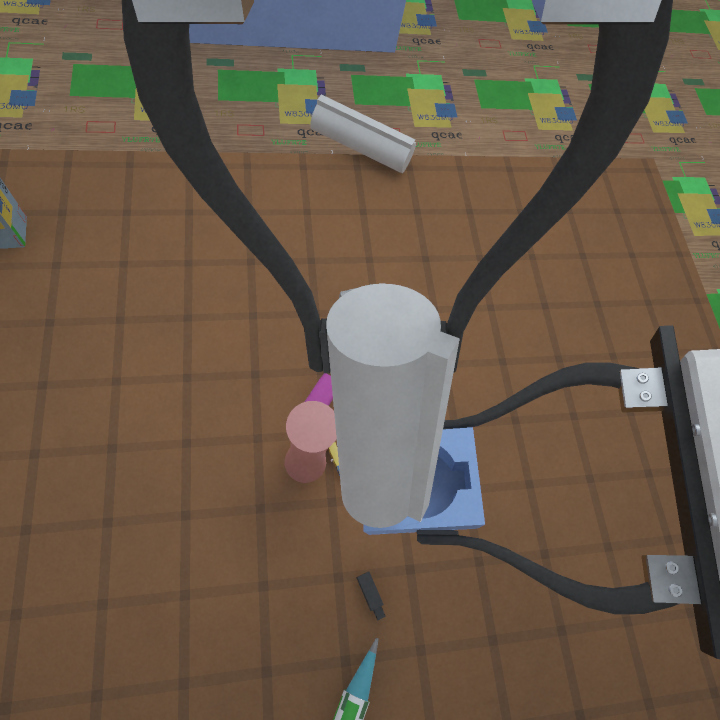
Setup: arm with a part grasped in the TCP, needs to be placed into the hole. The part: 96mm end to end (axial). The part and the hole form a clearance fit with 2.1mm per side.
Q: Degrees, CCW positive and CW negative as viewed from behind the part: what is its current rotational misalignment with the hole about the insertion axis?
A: -30°
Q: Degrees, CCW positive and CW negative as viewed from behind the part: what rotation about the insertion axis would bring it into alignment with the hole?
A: 30°
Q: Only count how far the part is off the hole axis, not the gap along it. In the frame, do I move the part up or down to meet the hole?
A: up
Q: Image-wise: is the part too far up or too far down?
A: Too far down
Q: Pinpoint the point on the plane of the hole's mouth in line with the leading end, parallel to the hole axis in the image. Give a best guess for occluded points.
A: x=382, y=497
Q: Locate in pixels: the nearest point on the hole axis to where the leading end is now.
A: x=420, y=470
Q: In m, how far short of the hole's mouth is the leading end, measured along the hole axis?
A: Hard to tell when looking along the axis: probably 0.0150 to 0.0410 m. A side view would help.
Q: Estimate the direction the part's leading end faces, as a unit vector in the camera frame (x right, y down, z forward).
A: [0.02, 0.64, 0.77]
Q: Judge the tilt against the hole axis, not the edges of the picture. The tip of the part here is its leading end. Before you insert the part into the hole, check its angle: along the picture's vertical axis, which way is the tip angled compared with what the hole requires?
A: Down
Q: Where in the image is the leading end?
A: x=379, y=491
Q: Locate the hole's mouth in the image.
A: x=419, y=478
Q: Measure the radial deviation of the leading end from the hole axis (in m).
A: 0.0183 m
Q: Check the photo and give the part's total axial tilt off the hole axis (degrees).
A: 20 degrees
